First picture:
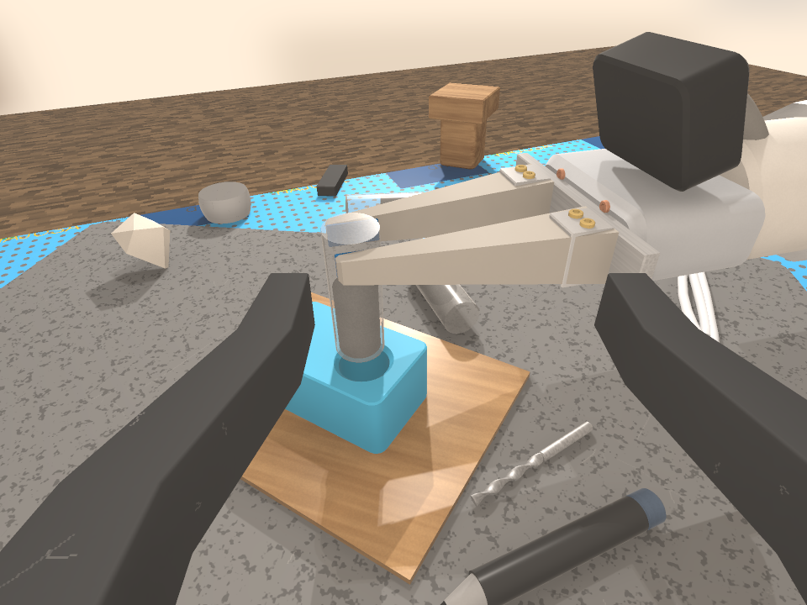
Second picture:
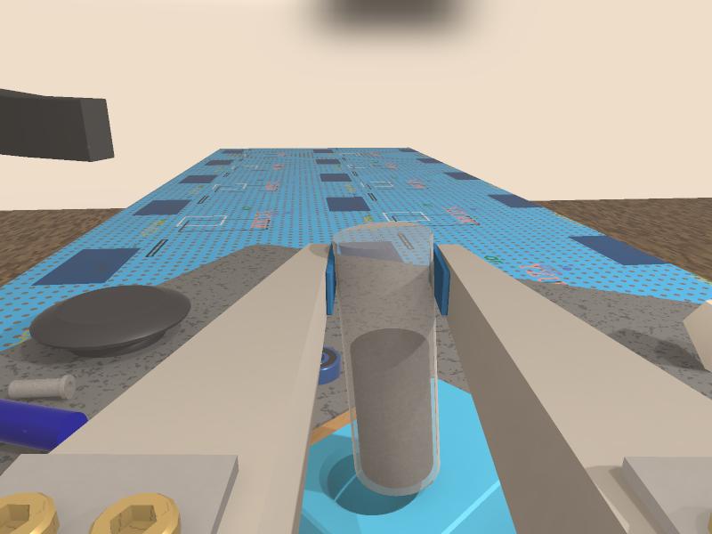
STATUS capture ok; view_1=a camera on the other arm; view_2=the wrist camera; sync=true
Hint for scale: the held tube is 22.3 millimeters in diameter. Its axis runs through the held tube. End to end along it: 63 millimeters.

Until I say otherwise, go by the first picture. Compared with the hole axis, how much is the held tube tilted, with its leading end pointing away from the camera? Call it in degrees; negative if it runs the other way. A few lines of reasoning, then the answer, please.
If it were straight, the held tube would be seen about 49° from end-on
It's seen about 45° from end-on
Its back end leans 49 - 45 = 4° nearer to the camera, so its leading end points further from the camera
Final answer: 4

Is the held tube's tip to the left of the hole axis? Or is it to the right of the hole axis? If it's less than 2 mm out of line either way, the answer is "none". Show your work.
Leading end at (360, 346), hole at (363, 360)
Gap along the axis ≈ 2.5 mm
Pushed straight in, it lands at (360, 350)
Its miss has a component of 2.0 px to the left
Scale that way ≈ 2.2 px/mm
Offset = 2.0 / 2.2 = 0.9 mm
Final answer: none

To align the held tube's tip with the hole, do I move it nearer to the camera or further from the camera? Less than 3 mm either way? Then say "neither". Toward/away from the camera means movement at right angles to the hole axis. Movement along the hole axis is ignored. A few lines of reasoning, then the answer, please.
The first picture: leading end at (360, 346), hole at (363, 360)
The second picture: leading end at (397, 466), hole at (370, 474)
Let g be the gap along the axis, d the offset away from the first picture's camera, and s the offset to the right in the first picture
s ≈ -0.9 mm
In the first picture it looks 6.6 mm out along the axis: 0.74 g + 0.67 d = 6.6
In the second picture it looks 7.0 mm across the axis (right is positive): 1.0 d - 0.09 s = 7.0
Solving: g = 2.7 mm, d = 6.9 mm
Final answer: Nearer
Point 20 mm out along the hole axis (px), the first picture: (360, 325)
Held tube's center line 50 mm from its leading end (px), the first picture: (352, 257)
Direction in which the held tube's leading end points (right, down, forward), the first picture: [0.00, 0.76, 0.65]
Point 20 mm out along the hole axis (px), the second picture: (371, 410)
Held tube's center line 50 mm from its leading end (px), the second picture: (385, 290)
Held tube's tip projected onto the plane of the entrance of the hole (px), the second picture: (397, 474)

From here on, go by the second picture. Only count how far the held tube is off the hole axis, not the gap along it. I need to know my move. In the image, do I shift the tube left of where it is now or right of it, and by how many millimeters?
Left of it, 7.0 mm

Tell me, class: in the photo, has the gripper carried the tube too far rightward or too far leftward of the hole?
It has carried it too far rightward.
